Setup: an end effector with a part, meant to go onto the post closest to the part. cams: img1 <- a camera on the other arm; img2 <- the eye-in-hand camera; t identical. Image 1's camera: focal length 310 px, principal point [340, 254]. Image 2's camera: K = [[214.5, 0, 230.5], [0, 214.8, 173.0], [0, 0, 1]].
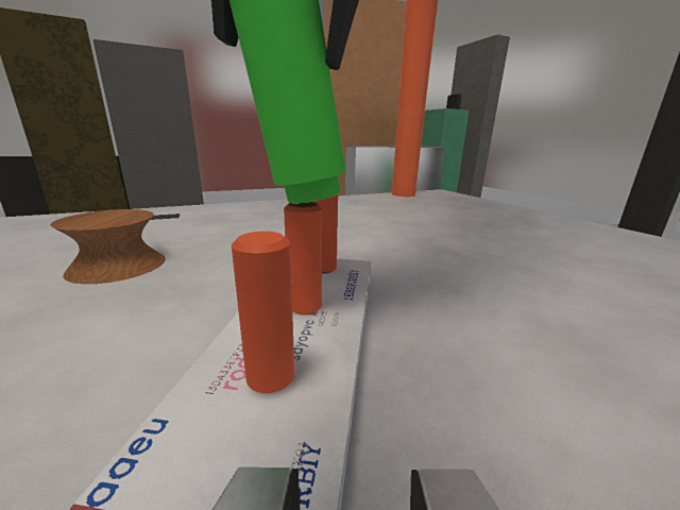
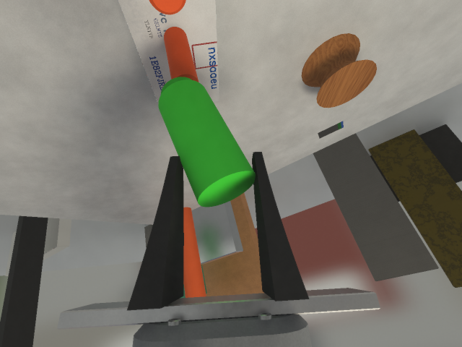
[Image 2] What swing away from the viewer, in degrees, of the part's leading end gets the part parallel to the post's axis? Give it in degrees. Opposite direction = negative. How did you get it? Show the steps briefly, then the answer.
Leading end at [179, 93]
50 mm back along its center line: [206, 147]
If it were straight, that would be at [191, 153]
The difference has a component of 1.8 px toward the viewer
At about 0.91 px/mm, that's 1.8 / 0.91 = 2.0 mm
Its tail end leans asin(2.0 / 50) = 2° that way, so its leading end points away from the viewer
=> -2
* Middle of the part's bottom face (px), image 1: [314, 196]
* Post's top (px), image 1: [302, 204]
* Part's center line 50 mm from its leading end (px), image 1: [291, 82]
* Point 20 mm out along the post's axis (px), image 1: [302, 162]
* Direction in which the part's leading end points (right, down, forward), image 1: [0.17, 0.92, 0.36]
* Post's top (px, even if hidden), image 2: [186, 87]
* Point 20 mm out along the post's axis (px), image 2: [191, 108]
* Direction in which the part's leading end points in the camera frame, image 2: [-0.42, -0.80, 0.42]
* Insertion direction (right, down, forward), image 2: [-0.25, -0.87, 0.42]
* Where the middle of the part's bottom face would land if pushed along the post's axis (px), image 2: [178, 89]
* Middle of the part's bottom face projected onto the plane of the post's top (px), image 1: [314, 204]
